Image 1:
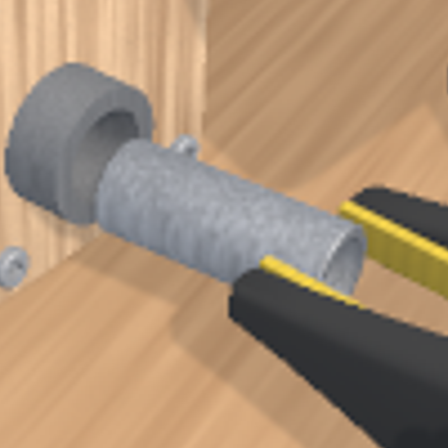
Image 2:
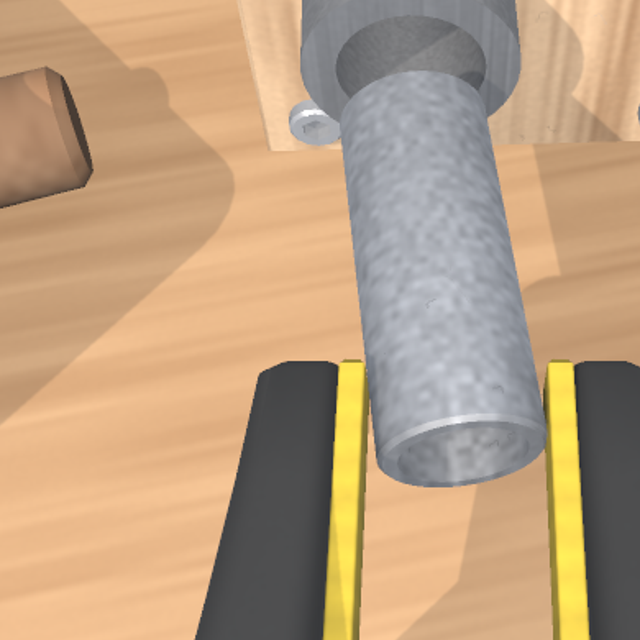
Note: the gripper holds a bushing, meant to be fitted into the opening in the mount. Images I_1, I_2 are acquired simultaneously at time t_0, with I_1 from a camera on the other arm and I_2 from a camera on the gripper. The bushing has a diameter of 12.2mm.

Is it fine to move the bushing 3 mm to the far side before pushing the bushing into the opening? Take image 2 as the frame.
No. That move goes the wrong way. Swing the bushing's tail end 5° left, pivoting on its leading end. Shift the bushing 3 mm to the near side. Then guide it straight in.
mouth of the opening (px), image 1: (105, 156)
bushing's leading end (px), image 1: (124, 185)
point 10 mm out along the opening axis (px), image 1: (170, 187)
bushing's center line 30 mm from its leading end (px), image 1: (340, 274)
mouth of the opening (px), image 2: (411, 70)
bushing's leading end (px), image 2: (413, 121)
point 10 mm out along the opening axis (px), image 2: (414, 167)
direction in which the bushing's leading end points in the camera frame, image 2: [-0.14, -0.86, 0.49]
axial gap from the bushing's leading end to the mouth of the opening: 3 mm
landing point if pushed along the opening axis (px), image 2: (411, 93)
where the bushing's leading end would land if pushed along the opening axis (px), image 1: (105, 176)
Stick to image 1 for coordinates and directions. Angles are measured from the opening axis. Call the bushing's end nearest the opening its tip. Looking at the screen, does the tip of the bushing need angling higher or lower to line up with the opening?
Higher
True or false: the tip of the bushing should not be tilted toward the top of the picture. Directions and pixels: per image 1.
False
